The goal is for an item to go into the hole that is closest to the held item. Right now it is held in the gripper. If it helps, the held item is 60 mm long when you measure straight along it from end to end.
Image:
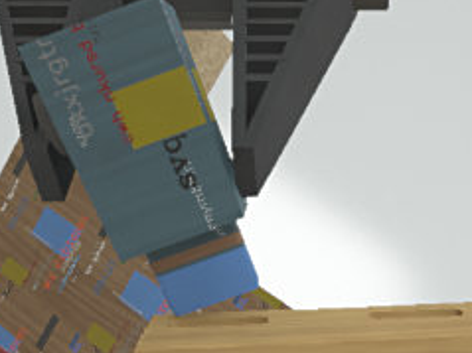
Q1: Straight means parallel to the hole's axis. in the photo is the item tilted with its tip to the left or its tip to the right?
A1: right
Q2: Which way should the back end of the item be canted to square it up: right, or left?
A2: It should be canted right.
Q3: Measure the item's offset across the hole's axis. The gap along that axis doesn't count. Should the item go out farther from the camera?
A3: No
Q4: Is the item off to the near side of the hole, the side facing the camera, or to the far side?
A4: far
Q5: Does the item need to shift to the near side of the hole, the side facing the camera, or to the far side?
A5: near
